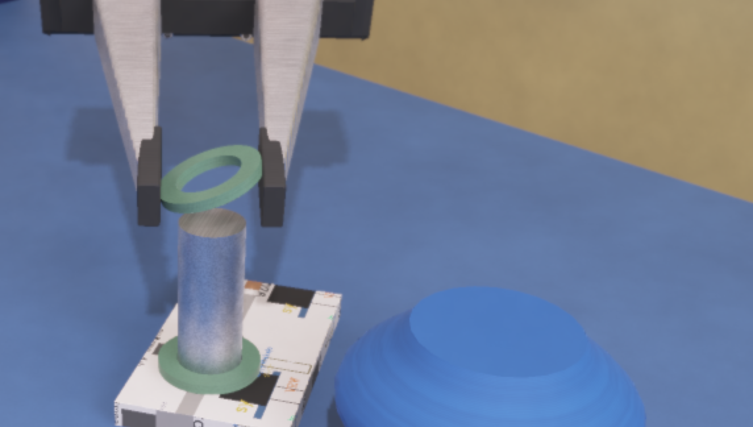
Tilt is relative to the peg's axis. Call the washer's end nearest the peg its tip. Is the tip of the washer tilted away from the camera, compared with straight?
Yes

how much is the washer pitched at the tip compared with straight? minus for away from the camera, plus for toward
-3°

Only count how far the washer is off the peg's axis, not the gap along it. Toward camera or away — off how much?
5.8 mm away from the camera.

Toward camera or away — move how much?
5.8 mm toward the camera.

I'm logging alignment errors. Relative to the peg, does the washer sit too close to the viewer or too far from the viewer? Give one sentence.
It sits too far from the viewer.

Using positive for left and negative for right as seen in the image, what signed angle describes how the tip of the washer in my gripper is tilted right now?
-21°

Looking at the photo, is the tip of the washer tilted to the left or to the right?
To the right.
